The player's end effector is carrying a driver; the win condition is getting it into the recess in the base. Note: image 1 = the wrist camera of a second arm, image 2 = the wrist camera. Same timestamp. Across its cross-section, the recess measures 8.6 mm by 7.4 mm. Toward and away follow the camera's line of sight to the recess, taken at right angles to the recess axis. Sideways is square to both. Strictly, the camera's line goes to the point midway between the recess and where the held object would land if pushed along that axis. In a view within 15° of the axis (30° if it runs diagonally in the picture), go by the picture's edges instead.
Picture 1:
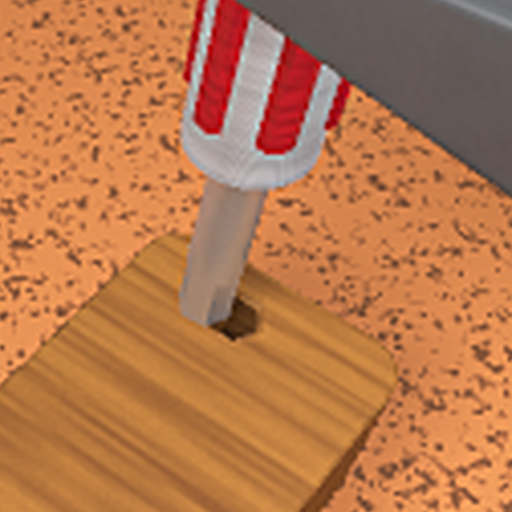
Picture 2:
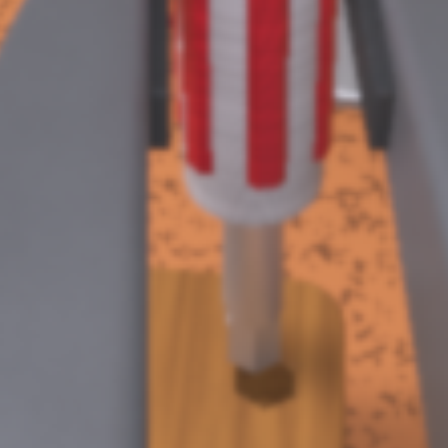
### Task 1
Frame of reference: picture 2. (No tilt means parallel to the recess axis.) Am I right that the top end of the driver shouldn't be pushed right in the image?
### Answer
No

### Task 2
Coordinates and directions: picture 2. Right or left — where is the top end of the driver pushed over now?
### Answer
It is pushed over to the left.

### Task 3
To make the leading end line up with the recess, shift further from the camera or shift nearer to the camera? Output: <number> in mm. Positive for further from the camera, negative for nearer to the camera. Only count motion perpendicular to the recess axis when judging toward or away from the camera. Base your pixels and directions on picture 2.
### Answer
-4.2

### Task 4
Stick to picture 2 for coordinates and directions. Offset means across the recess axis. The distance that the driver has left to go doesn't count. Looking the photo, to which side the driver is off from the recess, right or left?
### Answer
Left

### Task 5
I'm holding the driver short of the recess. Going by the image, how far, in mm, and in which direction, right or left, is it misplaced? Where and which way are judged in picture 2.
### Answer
2.2 mm, left
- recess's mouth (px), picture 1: [234, 314]
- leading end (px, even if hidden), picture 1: [203, 306]
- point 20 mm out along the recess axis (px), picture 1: [264, 222]
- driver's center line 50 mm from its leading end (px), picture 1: [276, 42]
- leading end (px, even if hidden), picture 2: [253, 350]
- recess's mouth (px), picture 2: [267, 378]
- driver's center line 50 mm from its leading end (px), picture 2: [253, 83]
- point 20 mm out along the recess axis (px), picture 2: [274, 281]
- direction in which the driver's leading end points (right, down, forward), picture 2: [0.04, 0.80, 0.60]
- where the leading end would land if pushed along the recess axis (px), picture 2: [253, 351]
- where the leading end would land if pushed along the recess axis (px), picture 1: [202, 308]

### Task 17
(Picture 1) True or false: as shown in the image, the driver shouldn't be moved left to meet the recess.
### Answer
True

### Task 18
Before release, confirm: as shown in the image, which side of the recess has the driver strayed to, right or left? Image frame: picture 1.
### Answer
Left
